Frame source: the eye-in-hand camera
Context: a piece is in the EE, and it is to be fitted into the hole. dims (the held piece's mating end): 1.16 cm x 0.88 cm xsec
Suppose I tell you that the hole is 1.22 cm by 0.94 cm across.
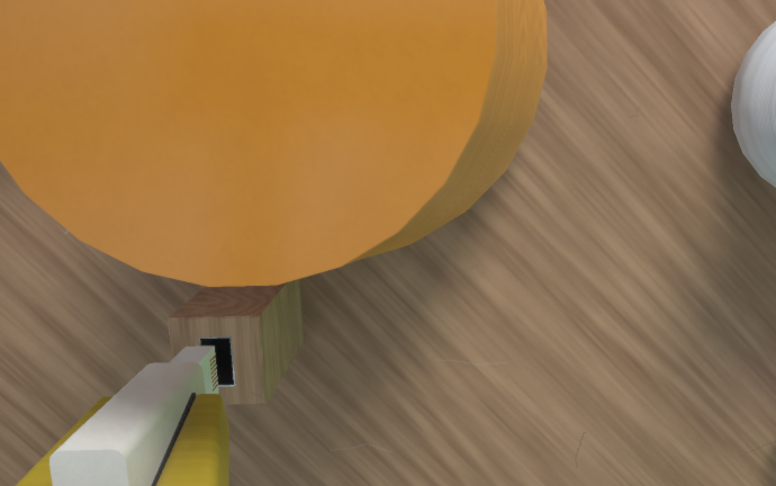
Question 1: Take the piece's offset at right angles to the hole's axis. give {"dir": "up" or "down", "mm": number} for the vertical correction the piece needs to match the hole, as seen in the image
{"dir": "down", "mm": 2.4}
